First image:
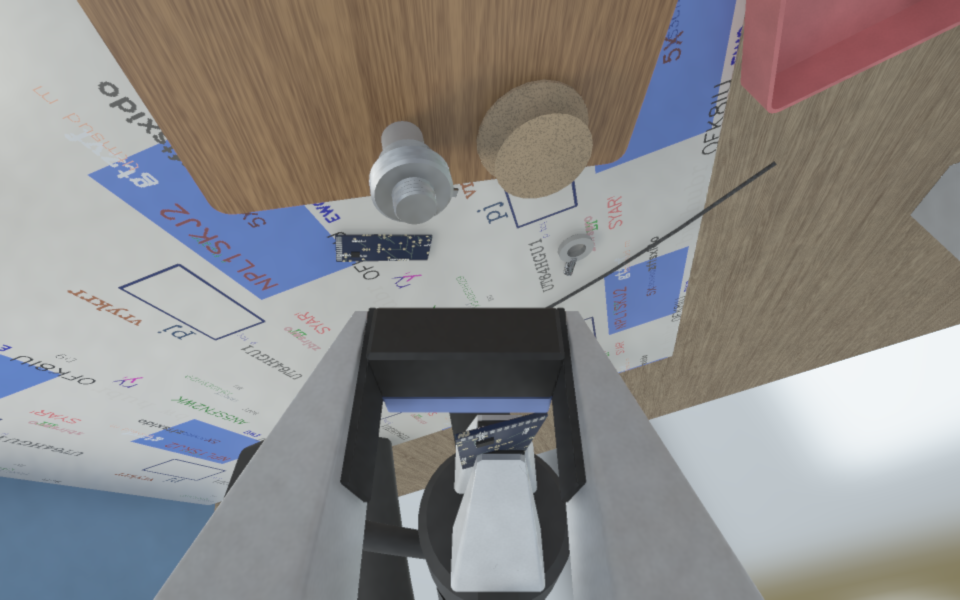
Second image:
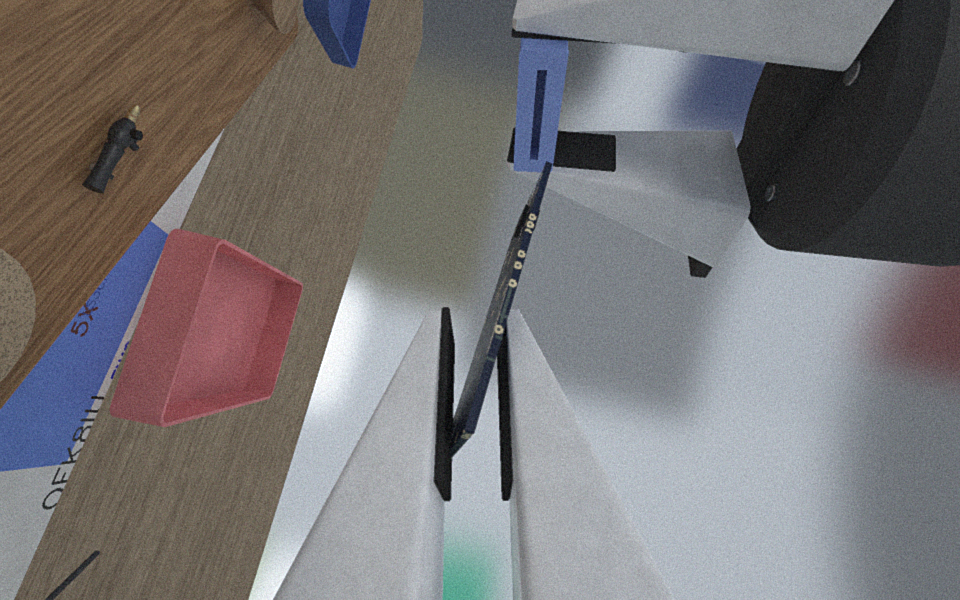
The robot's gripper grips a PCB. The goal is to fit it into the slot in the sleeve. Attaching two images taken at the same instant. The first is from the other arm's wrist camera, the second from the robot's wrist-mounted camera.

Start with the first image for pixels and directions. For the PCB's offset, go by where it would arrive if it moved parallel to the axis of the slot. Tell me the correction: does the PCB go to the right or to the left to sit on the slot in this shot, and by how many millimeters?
To the left, 8 millimeters
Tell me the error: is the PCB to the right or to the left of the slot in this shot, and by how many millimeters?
To the right, 8 millimeters
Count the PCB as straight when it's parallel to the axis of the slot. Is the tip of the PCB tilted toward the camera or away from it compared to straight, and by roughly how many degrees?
Toward the camera, 10°
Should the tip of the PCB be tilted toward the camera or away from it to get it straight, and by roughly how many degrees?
Away from the camera, 10°
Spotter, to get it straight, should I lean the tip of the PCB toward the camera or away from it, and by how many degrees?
Away from the camera, 10°
